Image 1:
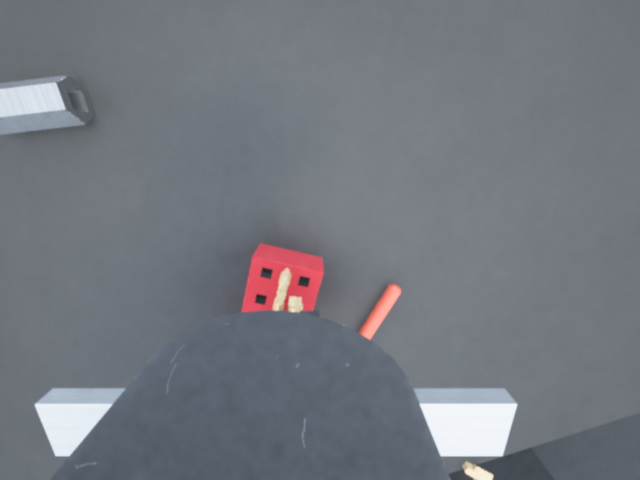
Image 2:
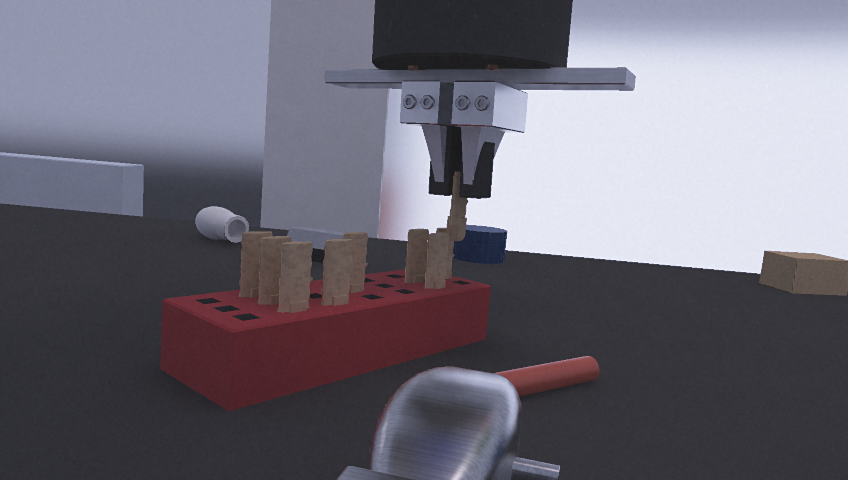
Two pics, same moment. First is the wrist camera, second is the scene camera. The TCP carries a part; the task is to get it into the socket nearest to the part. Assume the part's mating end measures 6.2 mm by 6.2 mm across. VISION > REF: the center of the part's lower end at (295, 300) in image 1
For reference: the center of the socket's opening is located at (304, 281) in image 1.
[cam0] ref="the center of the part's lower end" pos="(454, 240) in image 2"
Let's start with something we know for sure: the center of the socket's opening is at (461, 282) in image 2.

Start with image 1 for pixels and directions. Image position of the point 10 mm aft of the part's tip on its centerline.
(294, 310)

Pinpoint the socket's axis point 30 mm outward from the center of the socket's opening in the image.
(301, 309)

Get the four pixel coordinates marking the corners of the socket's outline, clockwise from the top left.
(299, 275), (310, 277), (308, 287), (297, 285)

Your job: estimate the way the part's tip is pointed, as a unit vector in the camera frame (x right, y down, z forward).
[-0.05, -0.30, 0.95]

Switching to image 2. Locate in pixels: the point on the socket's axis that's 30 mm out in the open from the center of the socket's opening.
(467, 213)

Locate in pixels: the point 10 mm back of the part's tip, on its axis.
(457, 216)

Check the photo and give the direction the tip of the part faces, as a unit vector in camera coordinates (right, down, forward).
[-0.11, 0.98, 0.15]

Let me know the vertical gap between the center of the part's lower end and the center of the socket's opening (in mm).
18.2

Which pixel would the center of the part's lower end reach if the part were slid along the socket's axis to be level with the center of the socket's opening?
(450, 281)

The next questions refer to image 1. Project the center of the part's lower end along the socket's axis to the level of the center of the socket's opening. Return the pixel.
(297, 284)

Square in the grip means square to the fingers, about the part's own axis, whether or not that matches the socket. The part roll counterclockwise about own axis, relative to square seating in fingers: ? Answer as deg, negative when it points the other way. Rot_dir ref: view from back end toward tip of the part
-4

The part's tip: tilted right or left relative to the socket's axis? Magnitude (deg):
1° left

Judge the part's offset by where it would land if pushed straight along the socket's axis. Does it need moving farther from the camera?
No.

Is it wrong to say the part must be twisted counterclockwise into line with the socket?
Yes

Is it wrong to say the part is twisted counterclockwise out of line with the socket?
No

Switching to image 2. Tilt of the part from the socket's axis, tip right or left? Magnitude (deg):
1° left

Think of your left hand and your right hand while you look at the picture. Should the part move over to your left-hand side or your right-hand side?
It should move over to the right-hand side.
